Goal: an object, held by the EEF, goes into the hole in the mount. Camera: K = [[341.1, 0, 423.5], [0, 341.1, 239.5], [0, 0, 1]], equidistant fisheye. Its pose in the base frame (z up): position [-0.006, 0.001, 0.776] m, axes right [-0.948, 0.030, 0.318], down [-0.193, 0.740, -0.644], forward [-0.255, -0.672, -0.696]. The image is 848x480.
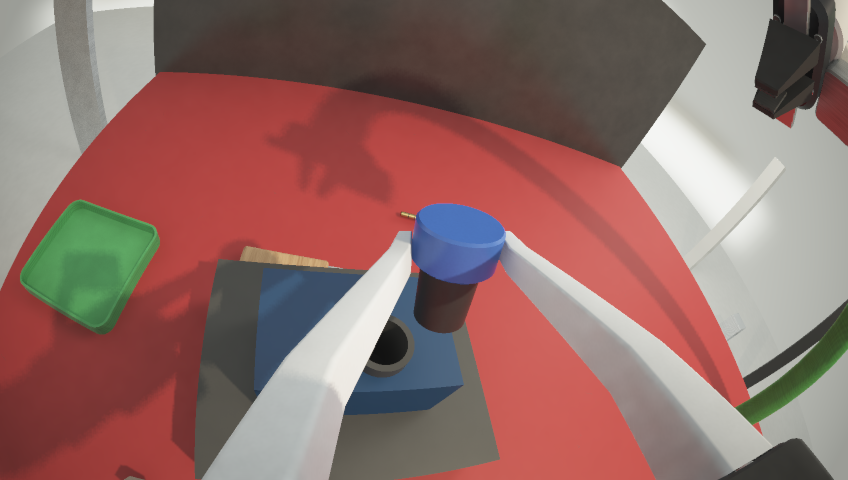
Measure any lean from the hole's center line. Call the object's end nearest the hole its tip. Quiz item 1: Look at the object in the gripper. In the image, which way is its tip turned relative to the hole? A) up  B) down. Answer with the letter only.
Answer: B
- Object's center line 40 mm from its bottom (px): (459, 235)
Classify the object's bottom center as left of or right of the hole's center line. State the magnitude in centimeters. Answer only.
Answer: Right, 1.77 cm
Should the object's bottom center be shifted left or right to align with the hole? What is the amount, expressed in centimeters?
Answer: Left, 1.77 cm
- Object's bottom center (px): (439, 314)
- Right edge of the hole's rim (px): (408, 345)
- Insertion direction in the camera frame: [-0.32, 0.64, 0.70]
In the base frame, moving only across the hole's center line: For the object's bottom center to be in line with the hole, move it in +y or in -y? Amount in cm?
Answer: +y, 0.12 cm
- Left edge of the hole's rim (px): (358, 337)
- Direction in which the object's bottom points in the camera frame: [-0.16, 0.86, 0.48]
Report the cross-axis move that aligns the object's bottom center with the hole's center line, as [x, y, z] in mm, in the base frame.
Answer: [17.8, 1.2, 0.0]
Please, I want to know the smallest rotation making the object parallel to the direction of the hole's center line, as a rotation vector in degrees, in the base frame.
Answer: [-18, -8, 0]
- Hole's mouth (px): (383, 341)
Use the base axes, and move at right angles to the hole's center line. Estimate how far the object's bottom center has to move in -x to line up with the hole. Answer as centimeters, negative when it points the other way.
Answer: -1.78
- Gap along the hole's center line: 3.08 cm
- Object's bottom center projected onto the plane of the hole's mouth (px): (417, 343)
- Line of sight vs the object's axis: 50°
